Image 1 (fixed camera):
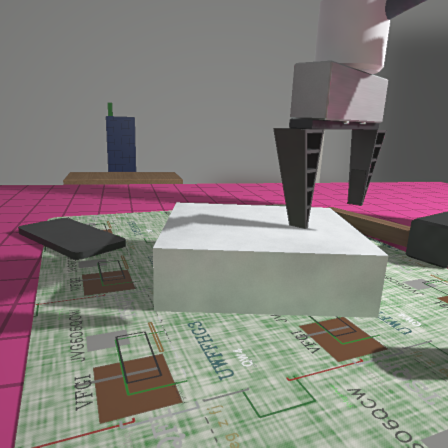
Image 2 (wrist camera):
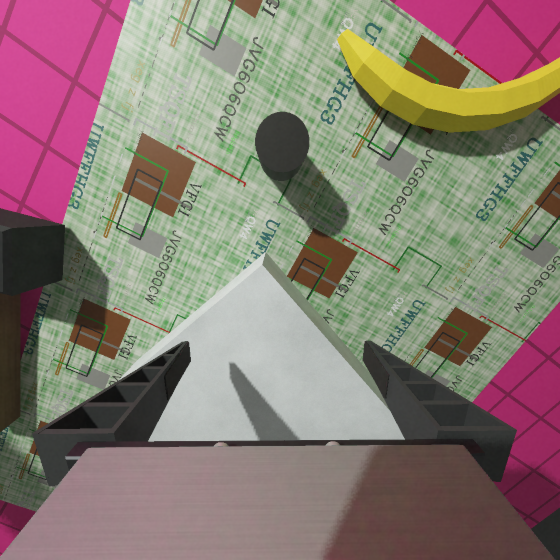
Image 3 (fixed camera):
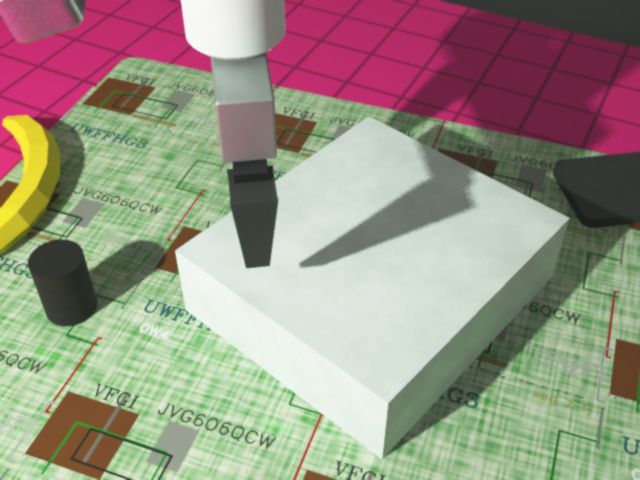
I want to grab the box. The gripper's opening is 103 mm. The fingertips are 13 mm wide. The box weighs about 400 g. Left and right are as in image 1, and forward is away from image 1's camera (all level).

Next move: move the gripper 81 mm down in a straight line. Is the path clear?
No.
